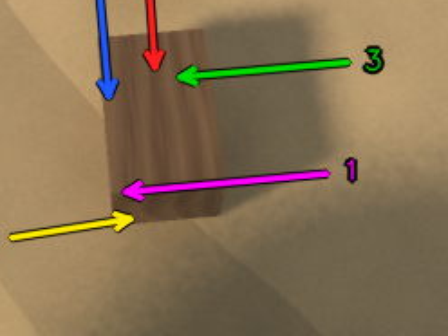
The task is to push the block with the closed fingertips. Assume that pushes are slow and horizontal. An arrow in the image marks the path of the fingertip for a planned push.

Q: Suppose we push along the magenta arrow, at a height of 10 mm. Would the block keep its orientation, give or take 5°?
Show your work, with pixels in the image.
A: The push goes from (326, 173) to (126, 192).
In the image, it goes mostly left.
The center of mass is at (158, 126).
The push's line passes below the center of mass.
Pushing left, below the center of mass, turns it clockwise.
Answer: No
